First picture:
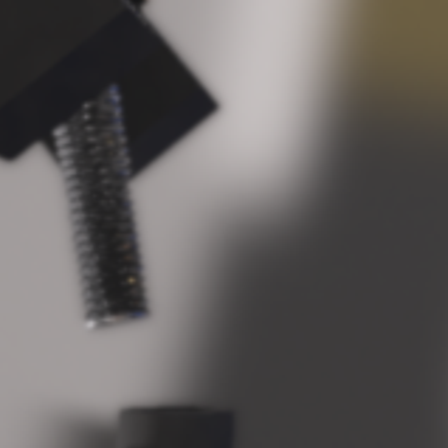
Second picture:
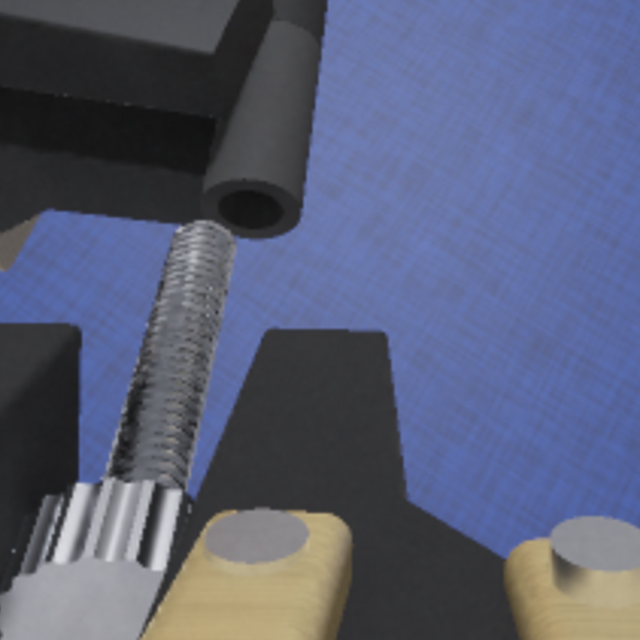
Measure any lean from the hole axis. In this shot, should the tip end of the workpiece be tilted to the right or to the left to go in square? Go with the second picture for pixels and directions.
It should be tilted to the left.

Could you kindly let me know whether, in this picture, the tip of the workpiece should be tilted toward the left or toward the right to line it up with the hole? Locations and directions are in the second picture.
The tip should be tilted toward the left.

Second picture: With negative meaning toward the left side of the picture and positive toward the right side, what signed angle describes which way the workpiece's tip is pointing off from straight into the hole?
+2°

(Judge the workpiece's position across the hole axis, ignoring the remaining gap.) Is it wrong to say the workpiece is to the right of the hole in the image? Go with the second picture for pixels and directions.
Yes

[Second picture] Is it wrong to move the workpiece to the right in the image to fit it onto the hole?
No

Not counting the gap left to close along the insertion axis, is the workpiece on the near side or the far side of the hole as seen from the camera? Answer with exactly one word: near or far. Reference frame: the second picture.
near

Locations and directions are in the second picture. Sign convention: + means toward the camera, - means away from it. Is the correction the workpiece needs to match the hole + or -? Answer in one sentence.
The correction is -.

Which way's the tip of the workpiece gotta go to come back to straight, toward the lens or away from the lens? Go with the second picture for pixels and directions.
Toward

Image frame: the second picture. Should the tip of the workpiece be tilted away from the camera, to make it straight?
No
